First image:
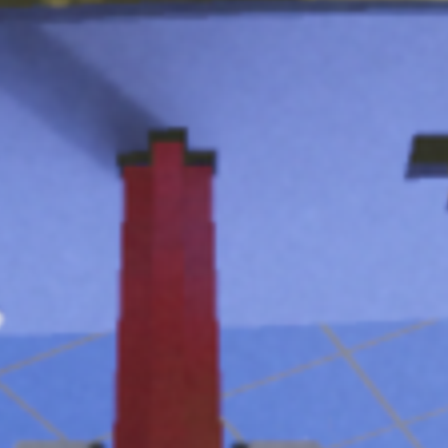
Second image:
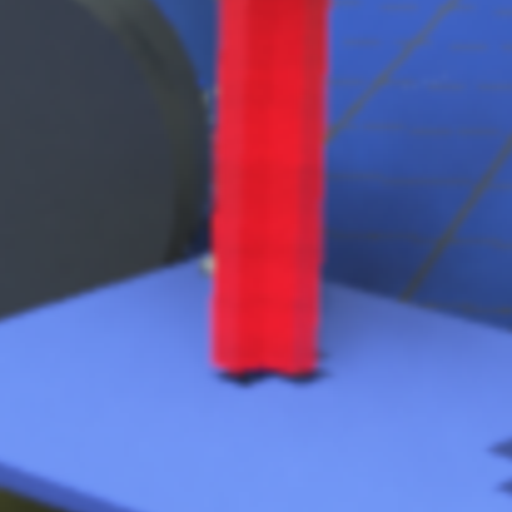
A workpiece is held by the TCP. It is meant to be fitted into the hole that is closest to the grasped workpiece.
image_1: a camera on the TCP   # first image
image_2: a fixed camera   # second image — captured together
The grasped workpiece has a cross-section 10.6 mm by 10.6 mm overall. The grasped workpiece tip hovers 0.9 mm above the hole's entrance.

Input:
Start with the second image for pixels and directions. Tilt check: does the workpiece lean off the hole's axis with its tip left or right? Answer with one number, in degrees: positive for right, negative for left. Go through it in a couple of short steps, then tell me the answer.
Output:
Tip at [262, 360]
30 mm back along its center line: [273, 40]
If it were straight, that would be at [256, 47]
The difference has a component of 17.6 px right
At about 10.98 px/mm, that's 17.6 / 10.98 = 1.6 mm
Its rear end leans asin(1.6 / 30) = 3° that way, so its tip points left
Answer: -3
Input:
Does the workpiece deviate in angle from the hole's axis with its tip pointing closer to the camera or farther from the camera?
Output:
closer
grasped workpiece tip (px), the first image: [168, 177]
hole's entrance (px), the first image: [167, 164]
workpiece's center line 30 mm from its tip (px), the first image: [168, 358]
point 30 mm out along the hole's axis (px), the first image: [182, 366]
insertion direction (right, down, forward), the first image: [-0.05, -0.76, 0.65]
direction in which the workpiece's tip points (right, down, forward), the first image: [0.00, -0.67, 0.74]
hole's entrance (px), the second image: [273, 366]
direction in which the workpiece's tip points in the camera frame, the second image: [-0.04, 0.97, 0.24]
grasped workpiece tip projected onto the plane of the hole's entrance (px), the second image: [262, 369]
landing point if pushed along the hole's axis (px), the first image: [167, 172]
